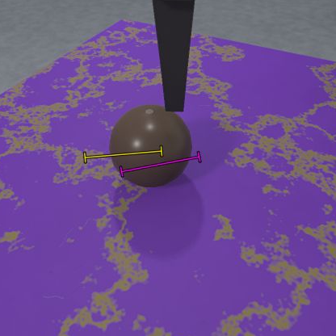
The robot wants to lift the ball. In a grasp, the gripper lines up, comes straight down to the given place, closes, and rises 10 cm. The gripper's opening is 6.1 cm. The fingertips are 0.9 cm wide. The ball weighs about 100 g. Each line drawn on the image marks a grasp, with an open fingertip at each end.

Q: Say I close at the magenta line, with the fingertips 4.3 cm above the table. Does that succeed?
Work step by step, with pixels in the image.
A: Open fingertips: [121, 171] and [199, 156]
Way in: clear.
The fingers overlap it by 0.8 cm from their tips.
They only catch its edge, so the first finger pushes it aside.
Answer: No
